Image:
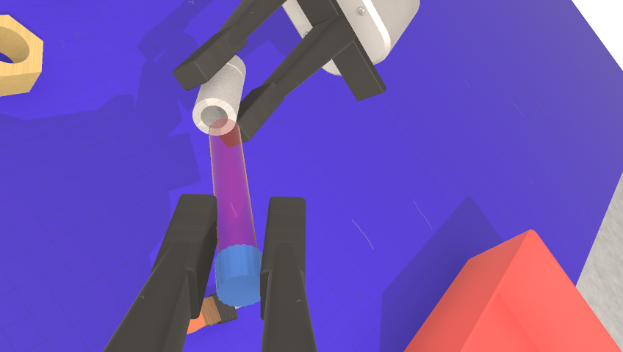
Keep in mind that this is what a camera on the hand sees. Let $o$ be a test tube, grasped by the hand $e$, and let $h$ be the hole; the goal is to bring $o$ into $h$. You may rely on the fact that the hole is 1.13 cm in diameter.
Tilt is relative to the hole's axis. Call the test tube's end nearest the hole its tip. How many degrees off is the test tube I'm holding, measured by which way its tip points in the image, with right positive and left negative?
-12°
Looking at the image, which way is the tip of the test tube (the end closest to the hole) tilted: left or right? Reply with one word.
left
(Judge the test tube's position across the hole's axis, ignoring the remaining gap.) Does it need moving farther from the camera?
Yes.
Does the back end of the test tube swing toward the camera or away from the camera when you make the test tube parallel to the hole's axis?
toward
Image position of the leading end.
(224, 129)
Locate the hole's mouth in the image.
(214, 117)
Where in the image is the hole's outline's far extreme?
(211, 128)
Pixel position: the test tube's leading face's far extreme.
(221, 140)
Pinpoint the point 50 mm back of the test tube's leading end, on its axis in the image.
(236, 237)
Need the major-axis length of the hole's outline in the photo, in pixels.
27 px
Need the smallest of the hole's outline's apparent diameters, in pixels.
23 px
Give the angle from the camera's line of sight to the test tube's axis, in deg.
37°
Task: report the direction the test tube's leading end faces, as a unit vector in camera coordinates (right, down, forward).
[-0.18, -0.66, 0.73]
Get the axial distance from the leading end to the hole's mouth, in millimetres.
40.9 mm
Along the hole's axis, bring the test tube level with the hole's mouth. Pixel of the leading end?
(236, 74)
